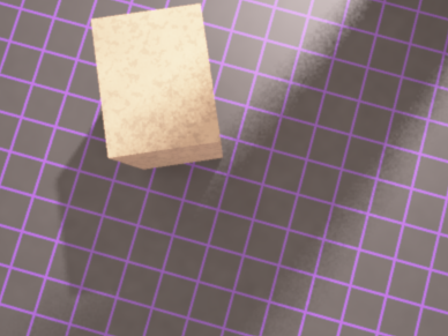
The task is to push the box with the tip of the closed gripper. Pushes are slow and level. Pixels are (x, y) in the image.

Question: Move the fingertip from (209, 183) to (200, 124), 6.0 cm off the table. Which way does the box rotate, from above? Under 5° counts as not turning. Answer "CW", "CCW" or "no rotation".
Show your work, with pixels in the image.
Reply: In the image, it goes mostly up.
The center of mass is at (167, 99). Projected to the push's height, it's at (161, 89).
The push's line passes right of the center of mass.
Pushing up, right of the center of mass, turns it counterclockwise.
Answer: CCW
